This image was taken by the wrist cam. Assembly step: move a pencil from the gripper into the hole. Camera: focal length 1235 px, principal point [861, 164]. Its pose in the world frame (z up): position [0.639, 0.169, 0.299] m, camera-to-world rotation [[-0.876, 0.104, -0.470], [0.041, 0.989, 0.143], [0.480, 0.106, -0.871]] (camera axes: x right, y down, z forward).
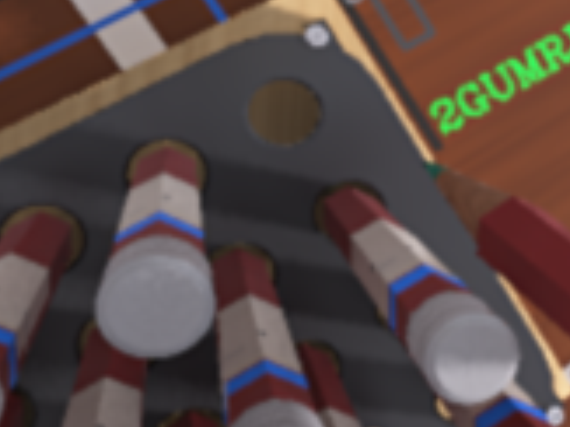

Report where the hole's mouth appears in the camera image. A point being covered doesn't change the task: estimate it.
[284, 113]

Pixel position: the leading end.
[427, 163]

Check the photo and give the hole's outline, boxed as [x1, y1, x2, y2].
[248, 80, 319, 145]

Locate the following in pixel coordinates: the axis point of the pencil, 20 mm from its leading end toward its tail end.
[491, 216]

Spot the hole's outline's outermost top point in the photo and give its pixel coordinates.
[282, 80]

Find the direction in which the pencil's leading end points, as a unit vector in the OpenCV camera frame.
[-0.67, -0.36, 0.65]

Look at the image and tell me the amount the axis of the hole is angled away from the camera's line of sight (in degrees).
5

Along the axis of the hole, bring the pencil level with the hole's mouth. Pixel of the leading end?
[364, 125]

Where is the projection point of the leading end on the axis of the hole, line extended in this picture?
[321, 148]

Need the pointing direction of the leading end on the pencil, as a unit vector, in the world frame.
[0.24, -0.29, -0.93]

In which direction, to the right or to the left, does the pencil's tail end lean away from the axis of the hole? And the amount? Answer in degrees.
15° right

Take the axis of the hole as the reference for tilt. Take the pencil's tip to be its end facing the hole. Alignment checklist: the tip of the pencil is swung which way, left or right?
left

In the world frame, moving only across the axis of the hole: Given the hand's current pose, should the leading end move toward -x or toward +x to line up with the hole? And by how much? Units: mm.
14.1 mm +x

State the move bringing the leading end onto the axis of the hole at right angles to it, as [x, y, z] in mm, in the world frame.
[14.1, -3.7, 0.0]

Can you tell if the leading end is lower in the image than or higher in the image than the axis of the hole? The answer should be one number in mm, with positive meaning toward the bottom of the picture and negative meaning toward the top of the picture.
3.0

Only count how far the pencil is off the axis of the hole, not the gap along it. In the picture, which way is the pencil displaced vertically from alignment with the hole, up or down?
Down

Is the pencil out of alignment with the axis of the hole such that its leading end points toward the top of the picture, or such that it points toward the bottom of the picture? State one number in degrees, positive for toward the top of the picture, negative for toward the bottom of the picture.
16

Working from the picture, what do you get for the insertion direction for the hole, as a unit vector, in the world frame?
[0.00, 0.00, -1.00]
